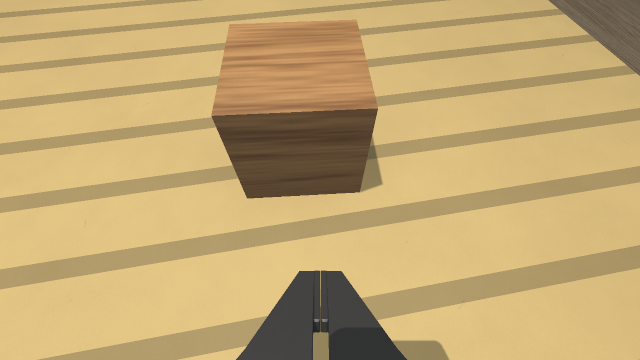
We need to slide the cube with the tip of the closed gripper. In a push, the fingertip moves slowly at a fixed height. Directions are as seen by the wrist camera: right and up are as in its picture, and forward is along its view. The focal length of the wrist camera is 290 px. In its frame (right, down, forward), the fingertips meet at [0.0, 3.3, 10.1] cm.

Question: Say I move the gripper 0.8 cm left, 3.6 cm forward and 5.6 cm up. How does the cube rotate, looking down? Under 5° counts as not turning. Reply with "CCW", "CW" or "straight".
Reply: straight

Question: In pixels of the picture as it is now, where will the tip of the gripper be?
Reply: [302, 131]

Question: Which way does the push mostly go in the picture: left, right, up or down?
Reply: up
